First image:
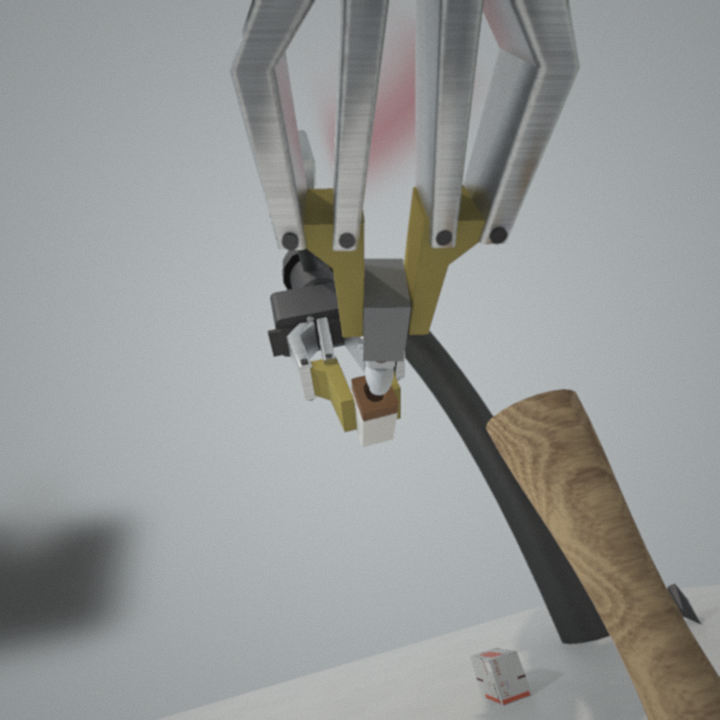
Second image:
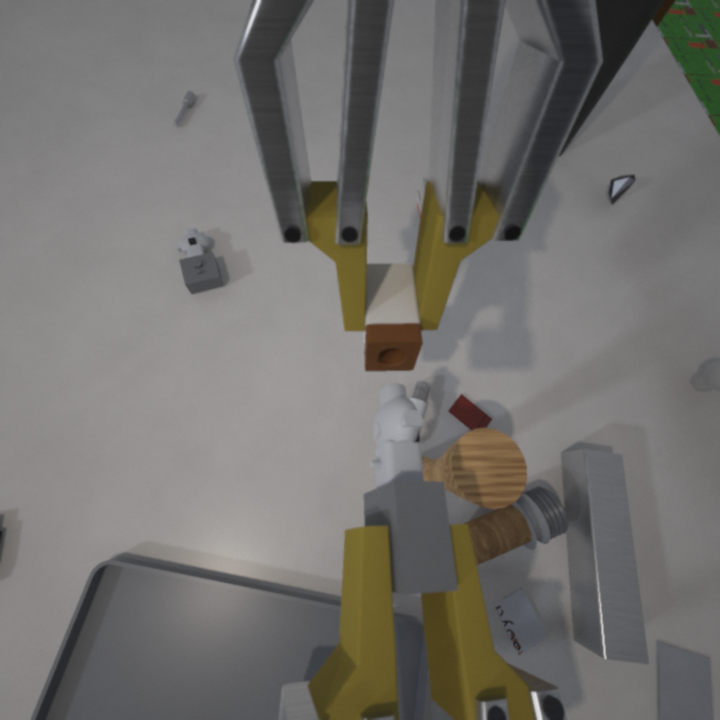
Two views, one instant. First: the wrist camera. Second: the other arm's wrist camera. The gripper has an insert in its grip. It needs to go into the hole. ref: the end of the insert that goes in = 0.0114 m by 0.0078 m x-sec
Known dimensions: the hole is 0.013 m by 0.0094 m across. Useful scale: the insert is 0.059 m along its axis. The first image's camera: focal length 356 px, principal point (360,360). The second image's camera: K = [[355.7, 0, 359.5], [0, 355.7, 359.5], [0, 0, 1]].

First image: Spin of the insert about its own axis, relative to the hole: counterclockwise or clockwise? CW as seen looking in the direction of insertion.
clockwise
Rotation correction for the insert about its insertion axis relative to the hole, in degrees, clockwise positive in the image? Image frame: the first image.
-16
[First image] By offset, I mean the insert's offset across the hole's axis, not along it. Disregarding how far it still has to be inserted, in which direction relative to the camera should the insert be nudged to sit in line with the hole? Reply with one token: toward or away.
away
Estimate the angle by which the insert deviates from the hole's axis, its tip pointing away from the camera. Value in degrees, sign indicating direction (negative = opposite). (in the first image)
0
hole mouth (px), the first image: (374,391)
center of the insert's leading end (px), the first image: (377,385)
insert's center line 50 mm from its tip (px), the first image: (383,301)
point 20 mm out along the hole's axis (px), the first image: (375,364)
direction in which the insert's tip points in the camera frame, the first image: [0.00, 0.67, 0.75]
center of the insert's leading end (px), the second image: (392,389)
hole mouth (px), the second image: (391,357)
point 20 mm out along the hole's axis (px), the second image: (396,411)
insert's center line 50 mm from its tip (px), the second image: (404,550)
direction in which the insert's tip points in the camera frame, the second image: [-0.03, -0.89, 0.46]
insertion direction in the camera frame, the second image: [-0.03, -0.89, 0.46]
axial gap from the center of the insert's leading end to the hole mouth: 10.2 mm
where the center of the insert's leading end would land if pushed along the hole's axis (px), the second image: (390,363)
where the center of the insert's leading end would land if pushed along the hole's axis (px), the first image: (377,398)
